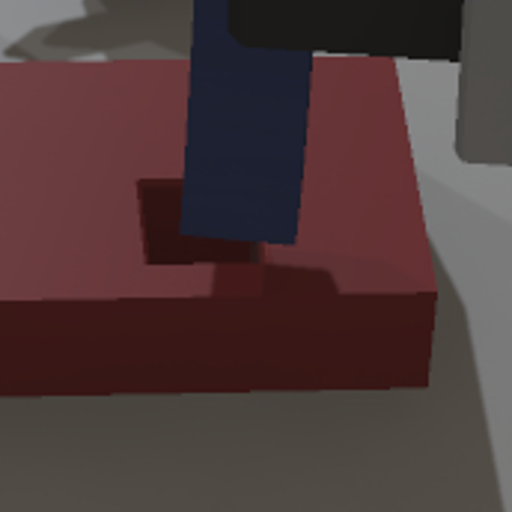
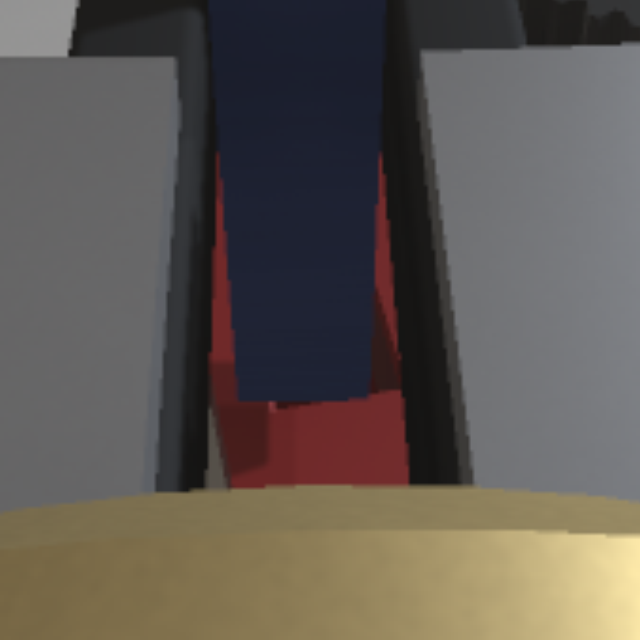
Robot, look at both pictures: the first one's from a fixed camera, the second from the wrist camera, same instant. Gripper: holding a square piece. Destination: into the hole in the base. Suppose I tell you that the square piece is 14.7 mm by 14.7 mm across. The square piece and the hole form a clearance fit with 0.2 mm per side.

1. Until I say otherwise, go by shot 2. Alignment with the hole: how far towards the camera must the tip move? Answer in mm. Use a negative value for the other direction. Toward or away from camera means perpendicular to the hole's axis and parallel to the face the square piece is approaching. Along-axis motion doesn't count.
-5.0

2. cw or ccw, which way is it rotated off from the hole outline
cw

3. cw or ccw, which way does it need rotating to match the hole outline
ccw
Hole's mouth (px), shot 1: [203, 220]
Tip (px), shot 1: [242, 204]
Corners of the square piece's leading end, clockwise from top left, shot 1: [193, 164], [299, 174], [291, 245], [184, 235]
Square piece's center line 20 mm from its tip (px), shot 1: [250, 85]
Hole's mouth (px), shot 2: [325, 347]
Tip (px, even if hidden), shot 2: [302, 352]
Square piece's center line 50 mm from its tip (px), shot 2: [297, 29]
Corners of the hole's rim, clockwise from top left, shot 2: [253, 308], [372, 290], [400, 385], [275, 406]
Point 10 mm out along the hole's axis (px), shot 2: [325, 297]
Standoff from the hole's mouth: 6.0 mm
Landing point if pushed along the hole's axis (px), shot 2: [302, 380]
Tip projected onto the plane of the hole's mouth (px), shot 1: [239, 239]
